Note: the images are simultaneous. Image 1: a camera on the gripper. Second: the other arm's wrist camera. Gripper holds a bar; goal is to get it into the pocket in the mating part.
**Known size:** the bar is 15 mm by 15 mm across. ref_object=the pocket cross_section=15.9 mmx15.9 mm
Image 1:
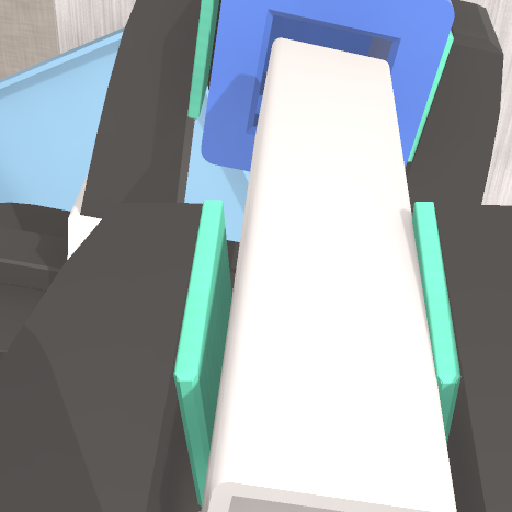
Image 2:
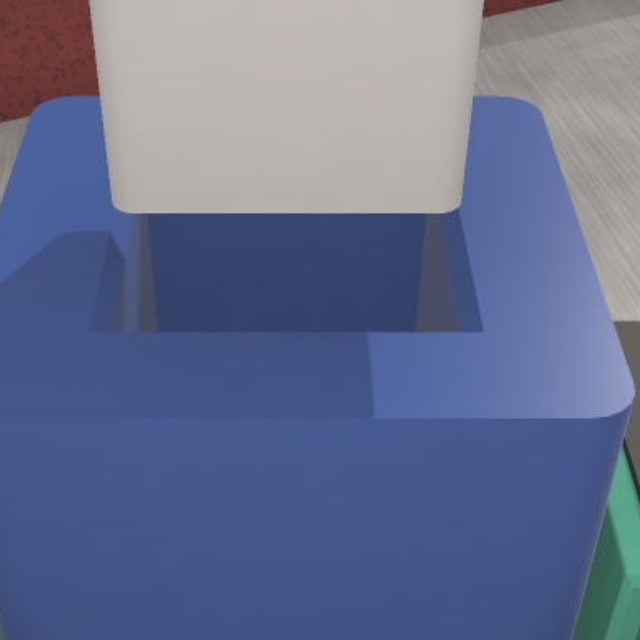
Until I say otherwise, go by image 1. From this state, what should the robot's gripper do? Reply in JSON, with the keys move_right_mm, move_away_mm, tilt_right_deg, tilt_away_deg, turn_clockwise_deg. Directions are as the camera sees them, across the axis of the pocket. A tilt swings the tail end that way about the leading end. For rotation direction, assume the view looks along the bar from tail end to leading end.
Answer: {"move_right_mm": 0.0, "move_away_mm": 0.0, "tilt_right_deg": 0, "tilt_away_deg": 0, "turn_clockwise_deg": 0}

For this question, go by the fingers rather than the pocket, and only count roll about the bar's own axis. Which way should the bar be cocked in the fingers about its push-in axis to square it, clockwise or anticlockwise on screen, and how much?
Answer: anticlockwise, 12°
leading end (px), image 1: [320, 104]
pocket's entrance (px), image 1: [320, 87]
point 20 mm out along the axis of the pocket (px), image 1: [319, 159]
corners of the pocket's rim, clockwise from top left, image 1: [273, 17], [393, 43], [362, 151], [252, 129]
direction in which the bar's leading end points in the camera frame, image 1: [0.02, -0.65, 0.76]
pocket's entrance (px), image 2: [286, 228]
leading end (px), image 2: [286, 129]
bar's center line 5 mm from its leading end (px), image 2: [286, 23]
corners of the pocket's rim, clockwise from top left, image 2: [141, 151], [431, 151], [463, 321], [110, 321]
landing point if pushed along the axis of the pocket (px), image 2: [286, 227]
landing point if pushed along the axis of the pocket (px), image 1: [320, 87]
